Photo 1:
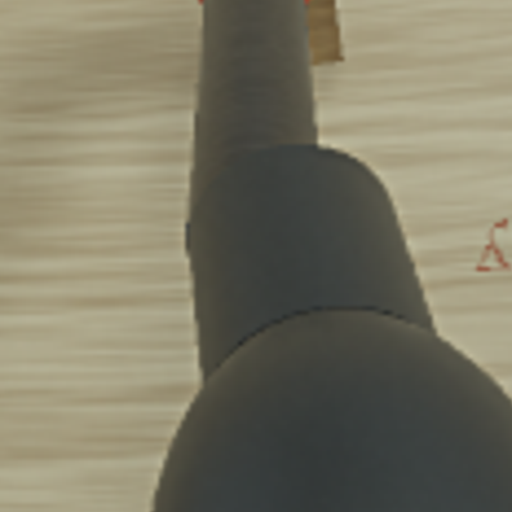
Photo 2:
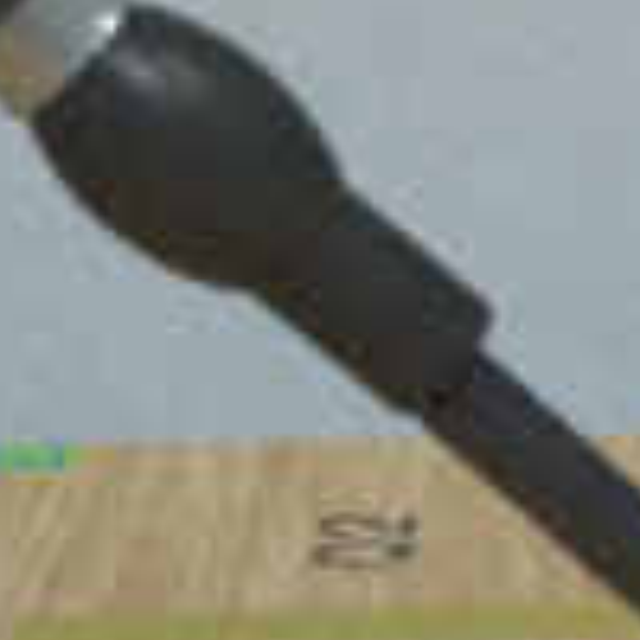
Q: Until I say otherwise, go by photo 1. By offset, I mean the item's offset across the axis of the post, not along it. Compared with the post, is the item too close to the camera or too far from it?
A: Too close
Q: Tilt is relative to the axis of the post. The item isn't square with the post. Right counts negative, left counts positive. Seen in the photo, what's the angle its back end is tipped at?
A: -5°
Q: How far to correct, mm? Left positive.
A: 3.1 mm
